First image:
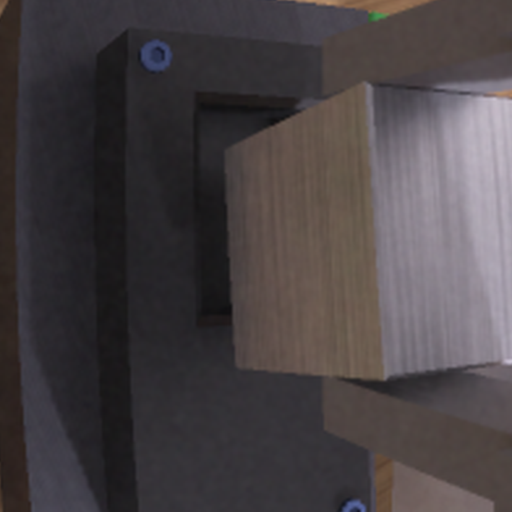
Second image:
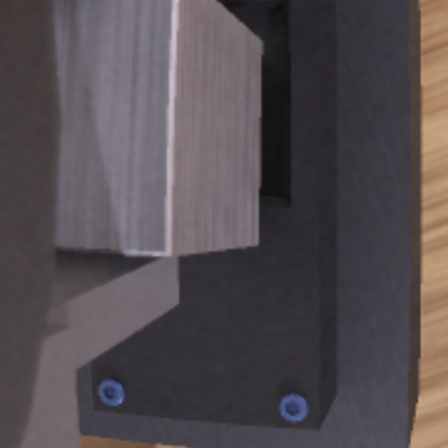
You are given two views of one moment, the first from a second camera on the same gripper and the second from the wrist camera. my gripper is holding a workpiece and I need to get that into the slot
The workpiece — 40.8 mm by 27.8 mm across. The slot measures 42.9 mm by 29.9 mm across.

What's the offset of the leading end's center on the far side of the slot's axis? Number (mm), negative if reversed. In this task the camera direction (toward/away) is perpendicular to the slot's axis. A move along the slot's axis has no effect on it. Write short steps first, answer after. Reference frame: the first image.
The first image: leading end at (293, 256), slot at (270, 208)
The second image: leading end at (194, 142), slot at (214, 98)
Let g be the gap along the axis, d the offset away from the first image's camera, and s the offset downward in the first image
s ≈ 9.6 mm
In the first image it looks 3.7 mm out along the axis: 0.43 g + 0.9 d - 0.06 s = 3.7
In the second image it looks 2.5 mm out along the axis: 0.3 g - 0.94 d - 0.18 s = 2.5
Solving: g = 11.6 mm, d = -0.8 mm
Answer: -0.8
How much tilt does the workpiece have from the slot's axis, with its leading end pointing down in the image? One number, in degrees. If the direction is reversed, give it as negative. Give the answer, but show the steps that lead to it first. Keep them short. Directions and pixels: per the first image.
Leading end at (293, 256)
50 mm back along its center line: (449, 229)
If it were straight, that would be at (449, 261)
The difference has a component of 31.9 px up in the image
At about 6.9 px/mm, that's 31.9 / 6.9 = 4.6 mm
Its rear end leans asin(4.6 / 50) = 5° that way, so its leading end points down in the image
Answer: 5
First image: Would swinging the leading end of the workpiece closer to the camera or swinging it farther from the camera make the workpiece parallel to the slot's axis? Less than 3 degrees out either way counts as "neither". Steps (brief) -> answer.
If it were straight, the workpiece would be seen about 27° from end-on
It's seen about 27° from end-on
Its rear end leans 27 - 27 = 0°
Answer: neither
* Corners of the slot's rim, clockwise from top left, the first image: (203, 101), (332, 109), (335, 309), (205, 316)
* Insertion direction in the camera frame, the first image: [-0.55, 0.03, 0.83]
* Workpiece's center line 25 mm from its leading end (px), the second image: (150, 129)
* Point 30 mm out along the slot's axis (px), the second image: (166, 89)
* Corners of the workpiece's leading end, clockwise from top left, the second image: (138, 49), (259, 45), (256, 241), (131, 237)
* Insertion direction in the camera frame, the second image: [0.19, 0.02, 0.98]
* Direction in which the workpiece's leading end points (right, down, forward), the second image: [0.19, 0.11, 0.98]
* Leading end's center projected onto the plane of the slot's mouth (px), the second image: (211, 142)
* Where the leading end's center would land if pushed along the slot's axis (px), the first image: (268, 255)
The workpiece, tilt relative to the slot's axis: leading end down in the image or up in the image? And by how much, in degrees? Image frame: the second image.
5 degrees down
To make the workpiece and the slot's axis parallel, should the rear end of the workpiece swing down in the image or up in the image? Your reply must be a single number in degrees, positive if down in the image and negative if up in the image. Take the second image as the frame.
5
